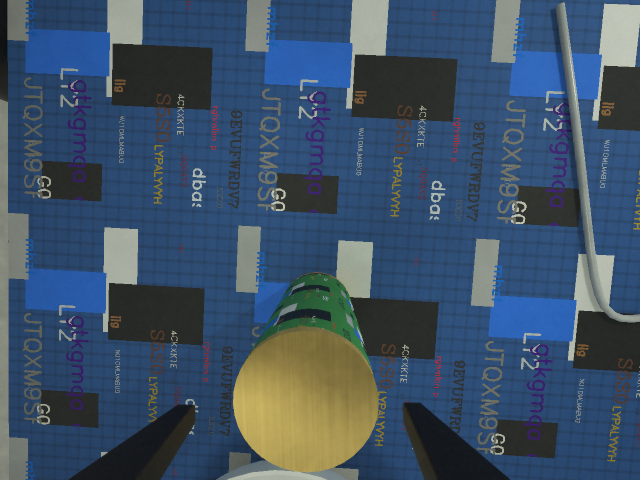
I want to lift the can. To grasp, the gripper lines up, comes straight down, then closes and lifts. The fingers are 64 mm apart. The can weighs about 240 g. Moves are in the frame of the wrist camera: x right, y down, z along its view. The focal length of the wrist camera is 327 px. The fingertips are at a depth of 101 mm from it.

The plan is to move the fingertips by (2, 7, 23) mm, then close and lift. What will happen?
It's held firmly, and lifts cleanly.
